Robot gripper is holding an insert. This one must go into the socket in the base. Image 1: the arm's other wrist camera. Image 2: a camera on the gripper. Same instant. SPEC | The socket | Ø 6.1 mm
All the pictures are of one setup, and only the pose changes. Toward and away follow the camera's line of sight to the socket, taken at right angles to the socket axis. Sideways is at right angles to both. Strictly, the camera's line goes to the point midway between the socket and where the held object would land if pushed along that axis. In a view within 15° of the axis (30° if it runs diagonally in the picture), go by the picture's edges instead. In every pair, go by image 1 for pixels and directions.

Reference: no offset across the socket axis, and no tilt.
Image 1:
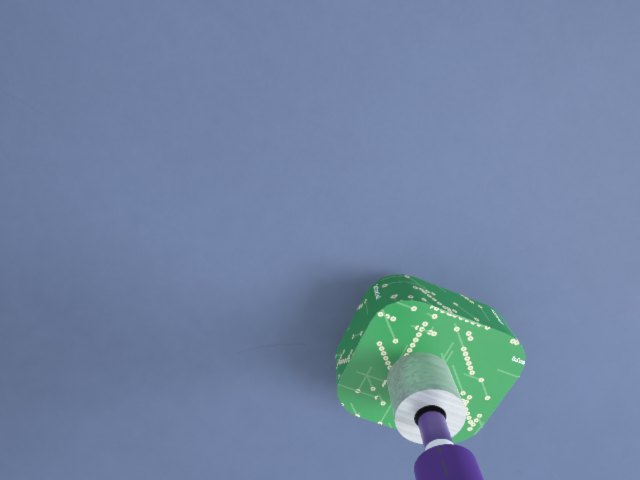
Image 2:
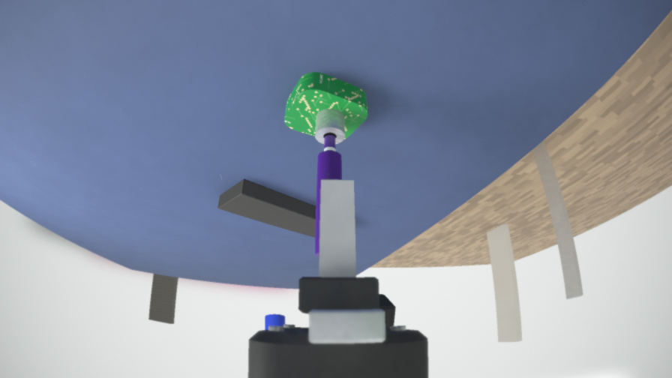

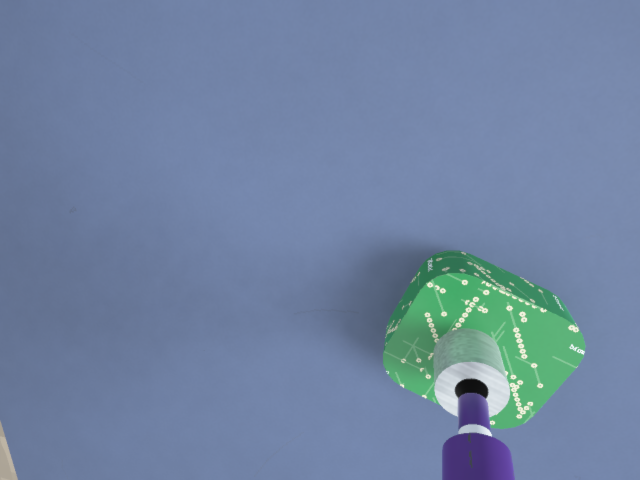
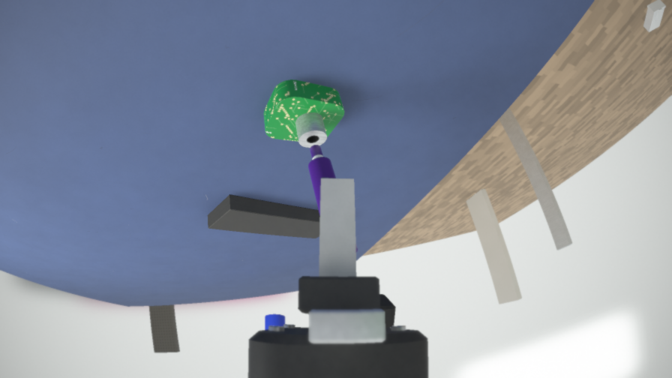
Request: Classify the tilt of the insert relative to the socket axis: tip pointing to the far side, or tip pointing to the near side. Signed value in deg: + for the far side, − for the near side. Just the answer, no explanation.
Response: -8
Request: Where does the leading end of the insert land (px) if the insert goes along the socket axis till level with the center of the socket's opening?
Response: (470, 386)

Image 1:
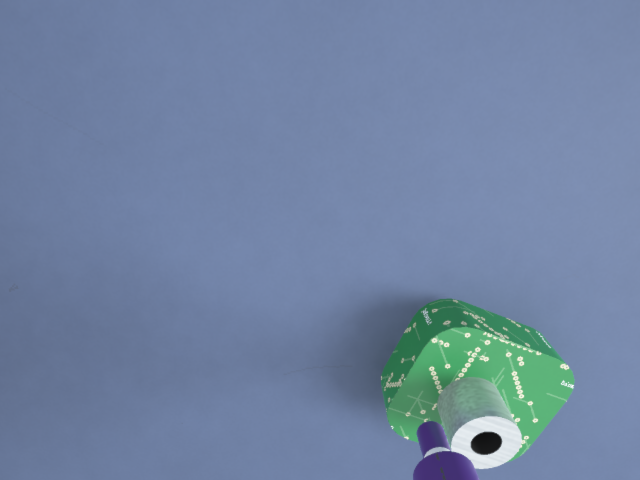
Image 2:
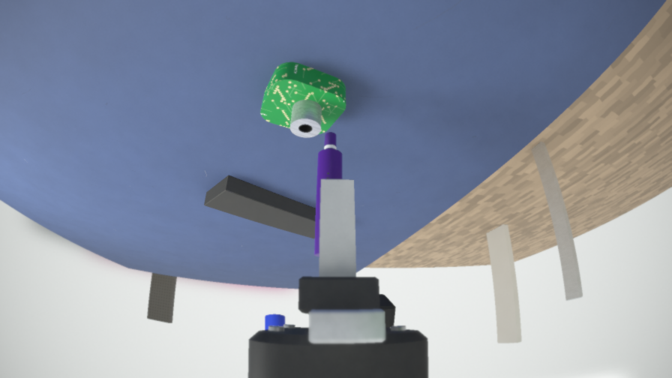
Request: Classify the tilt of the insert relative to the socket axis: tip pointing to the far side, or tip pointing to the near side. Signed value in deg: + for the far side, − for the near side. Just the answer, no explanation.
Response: 3
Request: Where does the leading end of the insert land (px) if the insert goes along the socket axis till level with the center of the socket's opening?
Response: (429, 430)

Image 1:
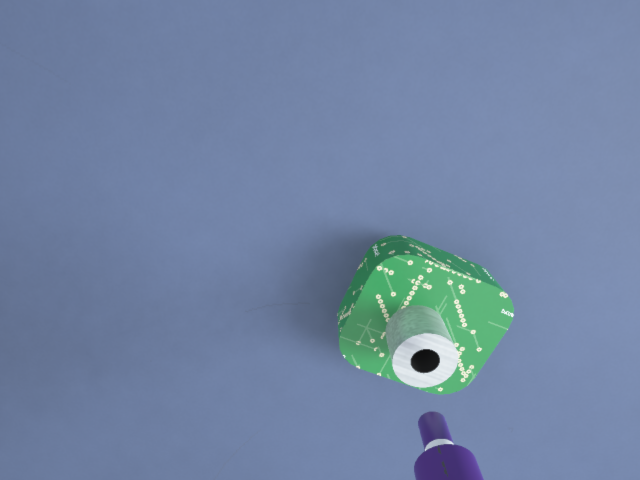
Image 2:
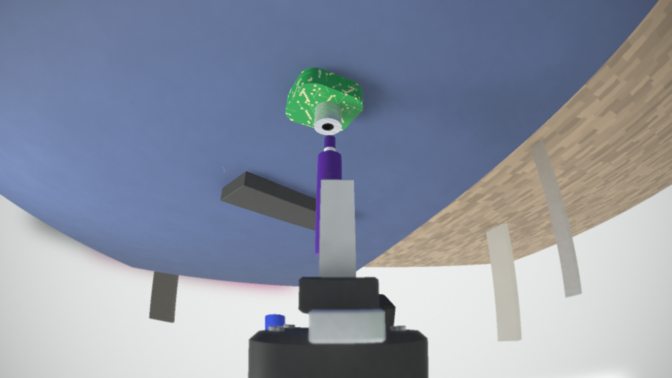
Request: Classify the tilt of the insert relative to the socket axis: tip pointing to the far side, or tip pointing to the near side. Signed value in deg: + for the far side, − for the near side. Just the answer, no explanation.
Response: 0
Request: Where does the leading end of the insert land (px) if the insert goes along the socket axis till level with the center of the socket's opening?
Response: (419, 382)

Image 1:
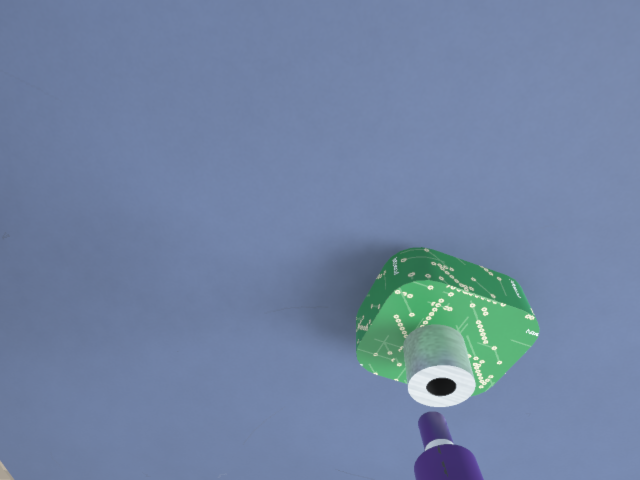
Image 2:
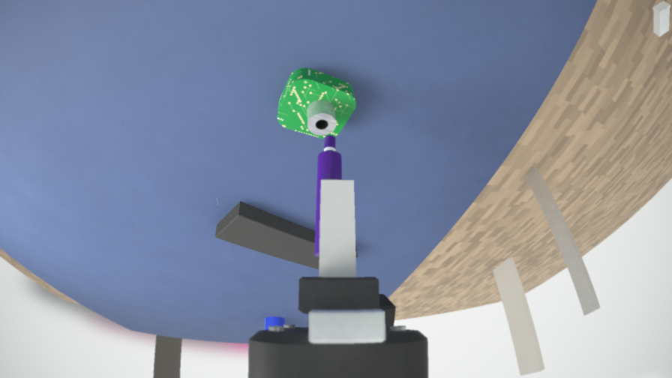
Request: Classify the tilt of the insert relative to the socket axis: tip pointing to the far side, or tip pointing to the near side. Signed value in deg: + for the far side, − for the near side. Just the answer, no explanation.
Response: 11
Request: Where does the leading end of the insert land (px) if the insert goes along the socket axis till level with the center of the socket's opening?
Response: (425, 383)
